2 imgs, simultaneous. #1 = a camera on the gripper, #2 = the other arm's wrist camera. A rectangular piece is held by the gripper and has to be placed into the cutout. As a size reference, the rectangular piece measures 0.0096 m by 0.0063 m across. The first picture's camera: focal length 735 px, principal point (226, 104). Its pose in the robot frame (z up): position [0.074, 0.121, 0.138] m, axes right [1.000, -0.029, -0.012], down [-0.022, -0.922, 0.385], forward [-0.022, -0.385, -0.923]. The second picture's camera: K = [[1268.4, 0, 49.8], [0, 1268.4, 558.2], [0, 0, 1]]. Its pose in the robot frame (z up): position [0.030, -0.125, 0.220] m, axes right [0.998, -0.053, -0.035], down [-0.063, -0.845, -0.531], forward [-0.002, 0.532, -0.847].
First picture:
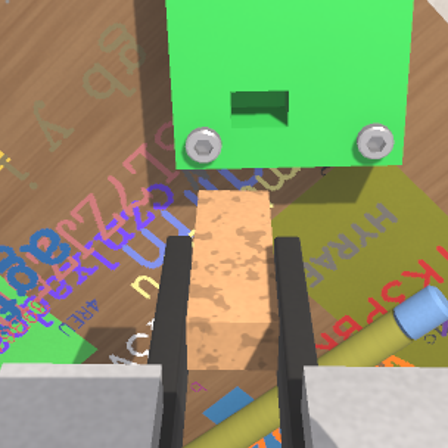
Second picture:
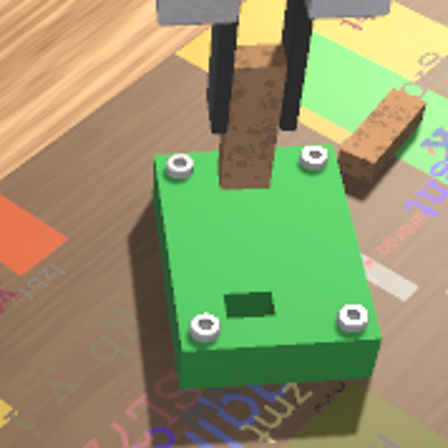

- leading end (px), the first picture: (233, 210)
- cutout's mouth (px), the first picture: (259, 109)
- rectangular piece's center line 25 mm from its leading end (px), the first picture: (232, 330)
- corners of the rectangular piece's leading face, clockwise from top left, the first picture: (198, 190), (268, 190), (267, 229), (199, 229)
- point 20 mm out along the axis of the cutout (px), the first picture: (263, 158)
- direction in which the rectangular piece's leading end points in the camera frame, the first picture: [0.01, -0.39, 0.92]
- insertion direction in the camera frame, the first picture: [0.01, -0.39, 0.92]
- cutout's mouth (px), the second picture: (249, 304)
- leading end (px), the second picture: (243, 178)
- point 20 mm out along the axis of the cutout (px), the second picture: (258, 236)
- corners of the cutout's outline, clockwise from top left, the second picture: (223, 294), (271, 291), (276, 315), (227, 318)
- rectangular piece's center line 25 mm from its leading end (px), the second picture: (256, 68)
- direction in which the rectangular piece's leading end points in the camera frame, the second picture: [0.03, 0.53, 0.85]
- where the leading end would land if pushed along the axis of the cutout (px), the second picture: (228, 306)
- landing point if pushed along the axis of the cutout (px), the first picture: (234, 109)
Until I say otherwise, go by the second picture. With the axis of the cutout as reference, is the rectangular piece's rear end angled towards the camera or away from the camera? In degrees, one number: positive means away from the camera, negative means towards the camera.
0
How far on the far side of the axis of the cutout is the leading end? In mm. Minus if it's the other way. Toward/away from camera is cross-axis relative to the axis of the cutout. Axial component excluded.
-1.0
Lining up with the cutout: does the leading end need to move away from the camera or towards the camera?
away
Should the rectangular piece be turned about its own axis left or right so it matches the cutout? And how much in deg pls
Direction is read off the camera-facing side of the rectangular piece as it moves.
right, 2°
